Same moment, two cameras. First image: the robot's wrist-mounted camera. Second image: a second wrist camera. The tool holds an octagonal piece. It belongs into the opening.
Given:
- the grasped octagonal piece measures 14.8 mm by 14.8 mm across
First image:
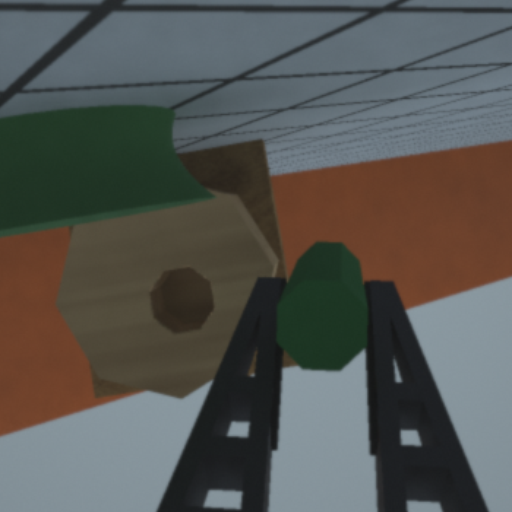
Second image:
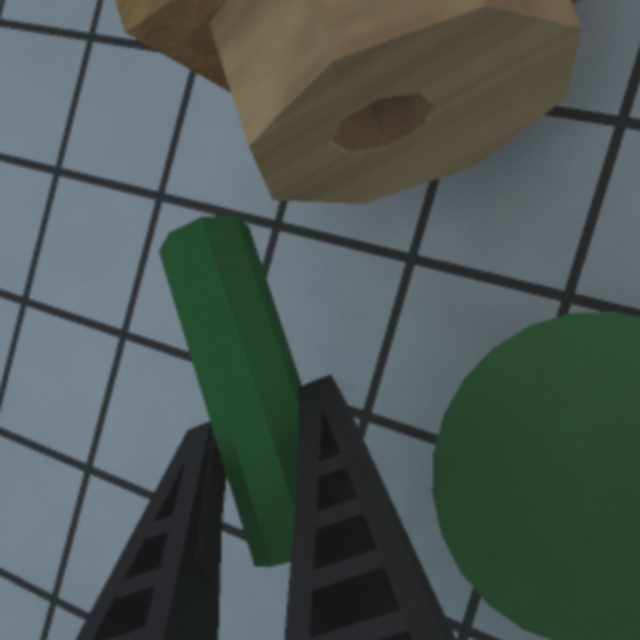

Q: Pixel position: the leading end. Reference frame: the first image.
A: (328, 272)
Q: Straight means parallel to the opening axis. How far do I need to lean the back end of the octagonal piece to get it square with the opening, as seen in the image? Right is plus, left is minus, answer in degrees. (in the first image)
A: 1.7°
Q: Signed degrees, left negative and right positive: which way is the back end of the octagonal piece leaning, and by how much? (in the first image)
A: -1.7°
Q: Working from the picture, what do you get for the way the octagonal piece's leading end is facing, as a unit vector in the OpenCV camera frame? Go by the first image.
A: [0.11, 0.02, 0.99]
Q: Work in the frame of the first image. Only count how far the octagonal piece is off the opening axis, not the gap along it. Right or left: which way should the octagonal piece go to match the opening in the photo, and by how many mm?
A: Left, 36 mm
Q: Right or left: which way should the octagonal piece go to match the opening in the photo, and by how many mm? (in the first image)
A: Left, 36 mm
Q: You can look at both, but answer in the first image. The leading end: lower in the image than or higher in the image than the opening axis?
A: Higher
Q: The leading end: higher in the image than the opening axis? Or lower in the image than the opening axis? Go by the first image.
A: Higher
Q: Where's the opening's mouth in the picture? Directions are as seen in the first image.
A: (181, 300)
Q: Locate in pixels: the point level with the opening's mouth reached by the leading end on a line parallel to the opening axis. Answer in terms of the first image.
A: (328, 271)
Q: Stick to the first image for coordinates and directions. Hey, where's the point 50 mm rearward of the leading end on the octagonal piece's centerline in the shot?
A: (322, 317)
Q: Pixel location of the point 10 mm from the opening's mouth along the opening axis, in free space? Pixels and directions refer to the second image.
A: (403, 182)
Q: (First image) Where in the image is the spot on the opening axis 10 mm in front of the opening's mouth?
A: (173, 306)
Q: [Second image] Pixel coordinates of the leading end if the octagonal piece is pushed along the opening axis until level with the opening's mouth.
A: (201, 229)
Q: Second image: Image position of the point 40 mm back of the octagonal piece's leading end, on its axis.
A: (273, 457)
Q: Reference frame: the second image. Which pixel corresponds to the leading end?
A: (204, 239)
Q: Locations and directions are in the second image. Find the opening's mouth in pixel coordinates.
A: (382, 125)
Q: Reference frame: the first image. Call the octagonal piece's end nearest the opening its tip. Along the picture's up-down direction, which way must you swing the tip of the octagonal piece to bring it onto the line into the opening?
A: Downward
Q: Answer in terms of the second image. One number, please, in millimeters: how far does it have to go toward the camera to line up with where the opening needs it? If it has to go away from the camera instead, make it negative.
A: +15 mm
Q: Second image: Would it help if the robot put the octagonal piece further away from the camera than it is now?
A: No
